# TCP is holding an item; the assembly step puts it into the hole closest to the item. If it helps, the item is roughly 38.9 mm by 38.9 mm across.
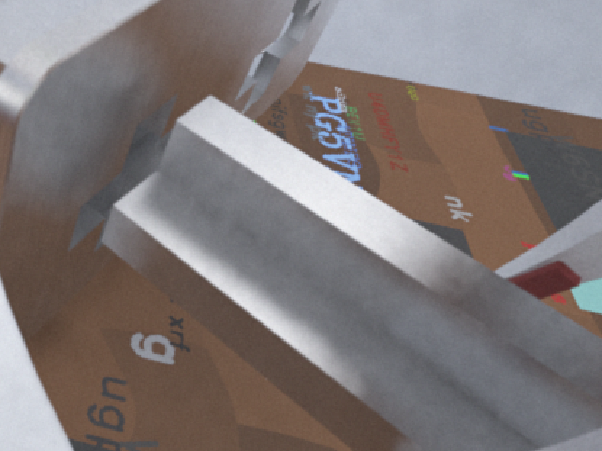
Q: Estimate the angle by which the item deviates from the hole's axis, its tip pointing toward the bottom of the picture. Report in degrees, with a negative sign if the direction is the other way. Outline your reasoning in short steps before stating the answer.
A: Tip at [165, 176]
50 mm back along its center line: [403, 347]
If it were straight, that would be at [408, 338]
The difference has a component of 10.1 px toward the bottom of the picture
At about 5.83 px/mm, that's 10.1 / 5.83 = 1.7 mm
Its rear end leans asin(1.7 / 50) = 2° that way, so its tip points toward the top of the picture
Final answer: -2
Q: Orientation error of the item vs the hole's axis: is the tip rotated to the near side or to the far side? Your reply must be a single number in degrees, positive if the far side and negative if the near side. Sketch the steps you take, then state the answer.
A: If it were straight, the item would be seen about 78° from end-on
It's seen about 76° from end-on
Its rear end leans 78 - 76 = 2° to the near side, so its tip points to the far side
Final answer: +2
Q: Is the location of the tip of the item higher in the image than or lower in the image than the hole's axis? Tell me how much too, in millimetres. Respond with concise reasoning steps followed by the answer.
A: Tip at [165, 176], hole at [133, 178]
Gap along the axis ≈ 7.6 mm
Pushed straight in, it lands at [136, 155]
Its miss has a component of 20.1 px toward the top of the picture
Scale that way ≈ 4.55 px/mm
Offset = 20.1 / 4.55 = 4.4 mm
Final answer: 4.4 mm higher
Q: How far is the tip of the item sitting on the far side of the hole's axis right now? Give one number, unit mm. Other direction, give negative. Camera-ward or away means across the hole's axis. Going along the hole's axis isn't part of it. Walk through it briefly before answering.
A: Tip at [165, 176], hole at [133, 178]
Gap along the axis ≈ 7.6 mm
Pushed straight in, it lands at [136, 155]
Its miss has a component of 10.5 px to the near side
Scale that way ≈ 1.2 px/mm
Offset = 10.5 / 1.2 = 8.8 mm
Final answer: -8.8
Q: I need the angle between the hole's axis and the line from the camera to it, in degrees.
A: 76
